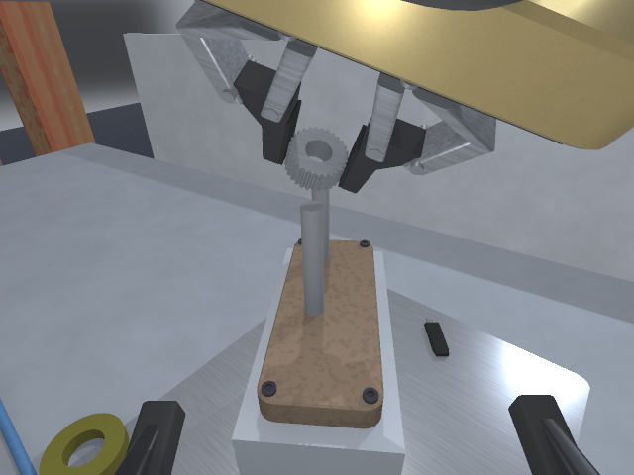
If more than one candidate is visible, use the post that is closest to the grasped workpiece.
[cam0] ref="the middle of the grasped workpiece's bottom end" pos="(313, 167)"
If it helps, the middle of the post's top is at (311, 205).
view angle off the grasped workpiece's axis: 39°
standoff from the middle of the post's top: 16.0 mm
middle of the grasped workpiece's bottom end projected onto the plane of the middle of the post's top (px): (314, 201)
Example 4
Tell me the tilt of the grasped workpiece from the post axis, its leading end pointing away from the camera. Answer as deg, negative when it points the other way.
32
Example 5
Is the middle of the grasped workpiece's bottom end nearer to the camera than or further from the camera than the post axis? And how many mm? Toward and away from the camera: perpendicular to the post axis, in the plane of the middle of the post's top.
further, 3.9 mm
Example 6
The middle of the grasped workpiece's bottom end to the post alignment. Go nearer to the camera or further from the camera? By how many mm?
nearer, 3.9 mm
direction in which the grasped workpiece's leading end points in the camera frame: [-0.21, 0.44, 0.87]
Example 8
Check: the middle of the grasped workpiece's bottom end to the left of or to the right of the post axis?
right
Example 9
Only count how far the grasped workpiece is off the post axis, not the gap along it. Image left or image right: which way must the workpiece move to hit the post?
Image left
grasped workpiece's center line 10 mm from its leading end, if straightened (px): (313, 143)
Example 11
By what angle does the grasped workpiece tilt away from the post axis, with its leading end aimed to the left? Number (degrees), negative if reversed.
12
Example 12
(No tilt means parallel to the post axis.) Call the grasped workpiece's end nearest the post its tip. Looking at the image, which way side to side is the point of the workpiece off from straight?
Left
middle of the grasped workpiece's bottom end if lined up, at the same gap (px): (310, 170)
